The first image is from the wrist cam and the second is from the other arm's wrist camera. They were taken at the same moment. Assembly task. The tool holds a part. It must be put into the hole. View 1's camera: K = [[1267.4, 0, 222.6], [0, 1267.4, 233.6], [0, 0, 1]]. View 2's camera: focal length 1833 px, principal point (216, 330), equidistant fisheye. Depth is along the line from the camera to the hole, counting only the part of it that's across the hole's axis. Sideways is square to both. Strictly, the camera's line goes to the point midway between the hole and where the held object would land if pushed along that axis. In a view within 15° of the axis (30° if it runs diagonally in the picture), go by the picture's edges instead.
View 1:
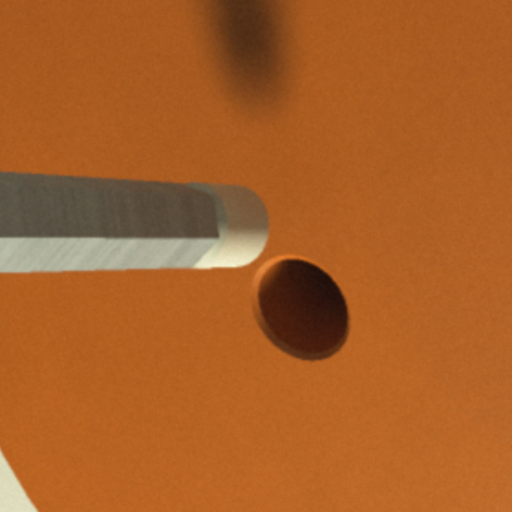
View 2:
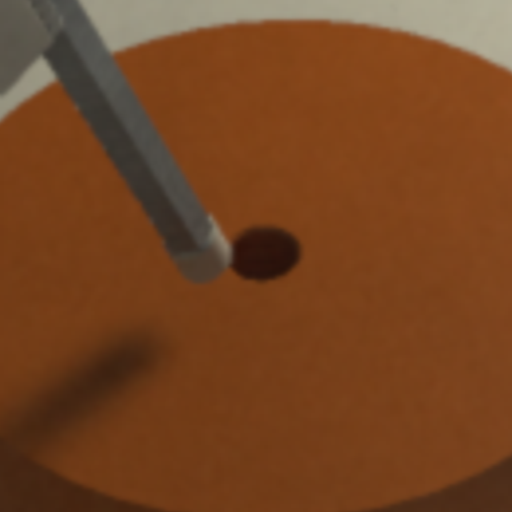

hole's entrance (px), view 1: (299, 308)
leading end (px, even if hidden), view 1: (240, 225)
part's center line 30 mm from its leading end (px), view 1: (31, 222)
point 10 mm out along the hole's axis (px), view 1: (250, 347)
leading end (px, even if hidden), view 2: (206, 262)
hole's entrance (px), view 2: (261, 253)
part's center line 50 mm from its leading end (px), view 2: (83, 65)
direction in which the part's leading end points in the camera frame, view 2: [0.30, 0.46, 0.83]
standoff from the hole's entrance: 7 mm
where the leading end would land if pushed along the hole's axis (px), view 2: (209, 296)
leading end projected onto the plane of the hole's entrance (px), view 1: (275, 202)

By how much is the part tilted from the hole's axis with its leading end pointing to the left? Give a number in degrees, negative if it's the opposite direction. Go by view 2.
-15

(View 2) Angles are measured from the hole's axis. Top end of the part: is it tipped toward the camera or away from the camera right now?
toward

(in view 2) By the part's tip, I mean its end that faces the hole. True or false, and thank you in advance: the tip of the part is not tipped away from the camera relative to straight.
False

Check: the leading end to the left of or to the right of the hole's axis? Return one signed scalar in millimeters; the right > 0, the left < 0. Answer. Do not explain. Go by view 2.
-8

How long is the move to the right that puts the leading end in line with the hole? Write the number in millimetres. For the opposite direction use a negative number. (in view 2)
8

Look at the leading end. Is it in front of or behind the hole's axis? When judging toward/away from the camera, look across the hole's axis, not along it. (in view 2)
in front
